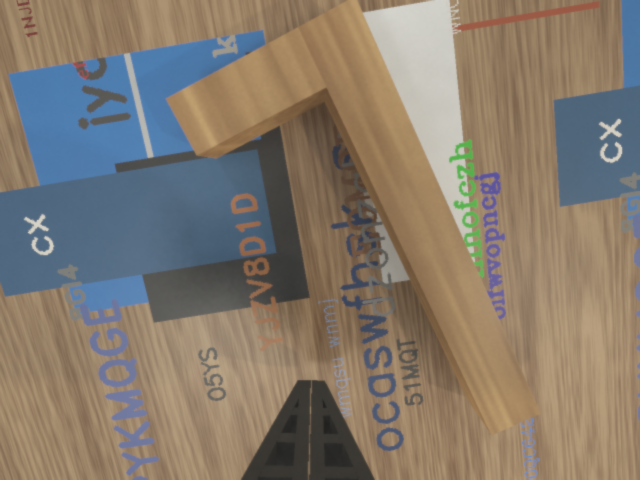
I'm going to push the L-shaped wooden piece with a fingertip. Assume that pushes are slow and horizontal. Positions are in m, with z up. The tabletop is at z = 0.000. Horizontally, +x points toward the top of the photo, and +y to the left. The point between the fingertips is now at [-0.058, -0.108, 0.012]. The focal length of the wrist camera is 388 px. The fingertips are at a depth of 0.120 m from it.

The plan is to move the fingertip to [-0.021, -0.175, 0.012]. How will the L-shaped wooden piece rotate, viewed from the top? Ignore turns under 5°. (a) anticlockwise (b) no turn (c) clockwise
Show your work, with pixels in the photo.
The push goes from [311, 387] to [538, 270].
In the photo, it goes mostly right.
The center of mass is at [383, 202].
The push's line passes below the center of mass.
Pushing right, below the center of mass, turns it counterclockwise.
Answer: a
